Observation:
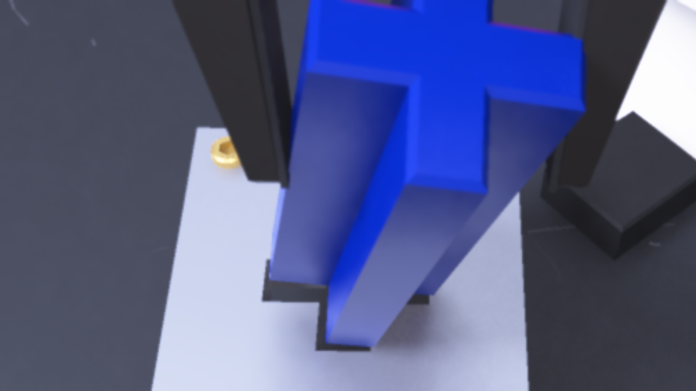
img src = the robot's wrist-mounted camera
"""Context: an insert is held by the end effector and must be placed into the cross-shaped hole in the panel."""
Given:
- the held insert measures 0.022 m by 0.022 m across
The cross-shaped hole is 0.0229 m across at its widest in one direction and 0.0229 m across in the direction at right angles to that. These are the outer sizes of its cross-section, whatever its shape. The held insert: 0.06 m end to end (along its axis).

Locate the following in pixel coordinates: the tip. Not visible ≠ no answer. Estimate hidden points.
(353, 266)

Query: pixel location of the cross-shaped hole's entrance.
(347, 281)

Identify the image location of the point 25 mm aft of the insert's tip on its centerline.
(382, 203)

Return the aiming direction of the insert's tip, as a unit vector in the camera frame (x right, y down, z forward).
[-0.24, 0.15, 0.96]

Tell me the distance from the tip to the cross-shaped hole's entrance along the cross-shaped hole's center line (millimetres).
4.3

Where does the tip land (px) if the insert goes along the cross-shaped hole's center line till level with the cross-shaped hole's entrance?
(355, 285)

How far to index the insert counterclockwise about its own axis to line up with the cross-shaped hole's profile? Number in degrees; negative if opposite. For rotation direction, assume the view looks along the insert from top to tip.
-1

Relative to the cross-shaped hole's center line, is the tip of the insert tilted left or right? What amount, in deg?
9° left

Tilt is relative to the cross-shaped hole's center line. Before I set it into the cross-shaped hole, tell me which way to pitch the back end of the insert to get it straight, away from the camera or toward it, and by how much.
Away from the camera by 22°

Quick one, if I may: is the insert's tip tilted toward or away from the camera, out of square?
Away

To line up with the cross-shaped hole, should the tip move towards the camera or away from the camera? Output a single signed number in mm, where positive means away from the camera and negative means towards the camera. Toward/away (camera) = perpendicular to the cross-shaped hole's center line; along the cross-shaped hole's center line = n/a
0.7
